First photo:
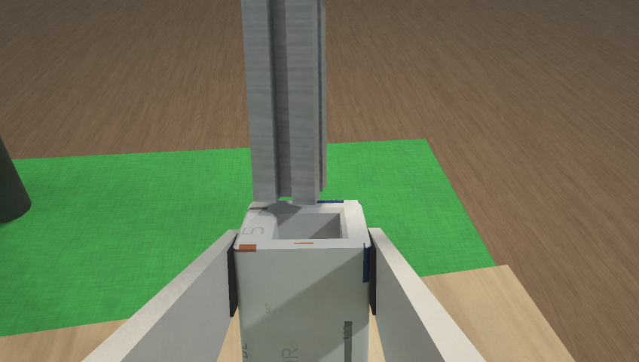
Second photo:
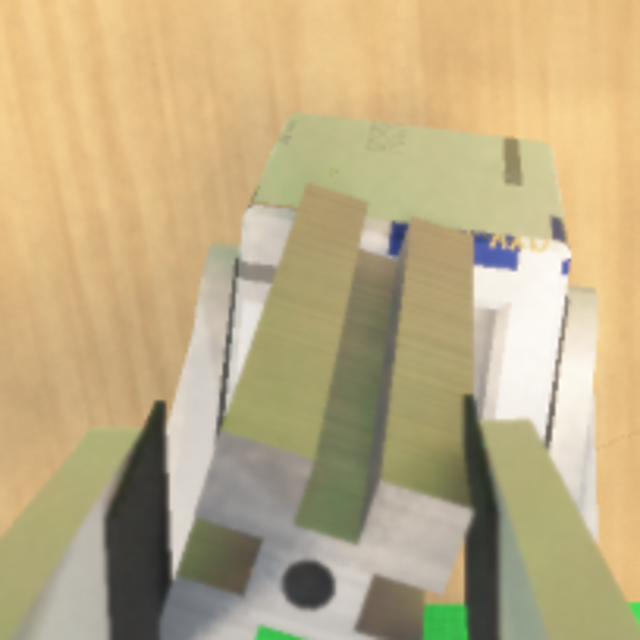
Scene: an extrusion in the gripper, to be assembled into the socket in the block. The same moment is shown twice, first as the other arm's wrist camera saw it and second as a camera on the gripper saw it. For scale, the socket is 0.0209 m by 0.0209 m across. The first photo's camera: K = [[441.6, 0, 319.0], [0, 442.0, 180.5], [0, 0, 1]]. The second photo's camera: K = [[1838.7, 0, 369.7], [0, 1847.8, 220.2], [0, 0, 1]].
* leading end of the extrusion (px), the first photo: (291, 192)
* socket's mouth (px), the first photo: (307, 222)
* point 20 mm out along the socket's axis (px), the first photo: (306, 160)
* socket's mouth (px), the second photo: (399, 384)
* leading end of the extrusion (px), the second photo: (364, 288)
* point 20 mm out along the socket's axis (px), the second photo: (392, 449)
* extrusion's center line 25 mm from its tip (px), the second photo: (350, 362)
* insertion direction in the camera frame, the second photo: [0.05, -0.27, 0.96]
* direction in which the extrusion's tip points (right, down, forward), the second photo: [0.05, -0.27, 0.96]
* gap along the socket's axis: 5.0 mm
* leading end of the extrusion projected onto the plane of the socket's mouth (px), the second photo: (366, 275)
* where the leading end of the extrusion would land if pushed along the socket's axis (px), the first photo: (292, 206)
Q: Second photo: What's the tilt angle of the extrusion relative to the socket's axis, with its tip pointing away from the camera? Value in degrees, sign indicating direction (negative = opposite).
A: 0
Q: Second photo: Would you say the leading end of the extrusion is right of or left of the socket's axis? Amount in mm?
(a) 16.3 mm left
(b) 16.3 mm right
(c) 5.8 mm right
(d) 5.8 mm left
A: d
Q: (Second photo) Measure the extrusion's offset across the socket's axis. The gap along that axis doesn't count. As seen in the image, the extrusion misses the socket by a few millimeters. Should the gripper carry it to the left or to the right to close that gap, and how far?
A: To the right, 5.8 mm
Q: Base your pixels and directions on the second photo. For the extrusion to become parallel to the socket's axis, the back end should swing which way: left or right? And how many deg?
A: 0 degrees
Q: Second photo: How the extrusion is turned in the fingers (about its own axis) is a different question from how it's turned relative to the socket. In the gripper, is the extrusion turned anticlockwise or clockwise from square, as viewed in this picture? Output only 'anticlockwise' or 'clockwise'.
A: clockwise
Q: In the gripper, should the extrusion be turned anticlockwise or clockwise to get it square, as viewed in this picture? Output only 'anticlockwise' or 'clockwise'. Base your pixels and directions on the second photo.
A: anticlockwise
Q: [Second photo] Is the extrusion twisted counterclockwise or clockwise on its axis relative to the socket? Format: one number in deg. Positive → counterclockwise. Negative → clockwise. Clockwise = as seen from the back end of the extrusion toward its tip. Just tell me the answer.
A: -11
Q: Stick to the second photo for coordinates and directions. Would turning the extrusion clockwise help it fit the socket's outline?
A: No.
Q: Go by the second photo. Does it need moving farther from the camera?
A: Yes.
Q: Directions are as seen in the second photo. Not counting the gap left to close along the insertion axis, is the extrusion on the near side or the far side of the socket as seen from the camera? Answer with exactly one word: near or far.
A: near
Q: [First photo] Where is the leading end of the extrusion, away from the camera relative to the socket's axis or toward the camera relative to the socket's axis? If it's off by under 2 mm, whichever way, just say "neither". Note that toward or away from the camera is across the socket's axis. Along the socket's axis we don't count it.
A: away
